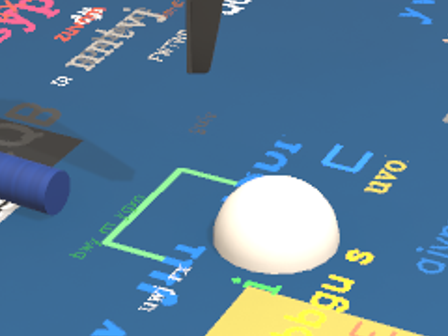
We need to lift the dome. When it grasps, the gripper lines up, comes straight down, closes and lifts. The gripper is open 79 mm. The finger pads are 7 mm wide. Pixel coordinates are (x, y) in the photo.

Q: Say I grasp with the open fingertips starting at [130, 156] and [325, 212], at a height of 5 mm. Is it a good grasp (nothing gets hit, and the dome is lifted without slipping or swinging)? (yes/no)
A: no
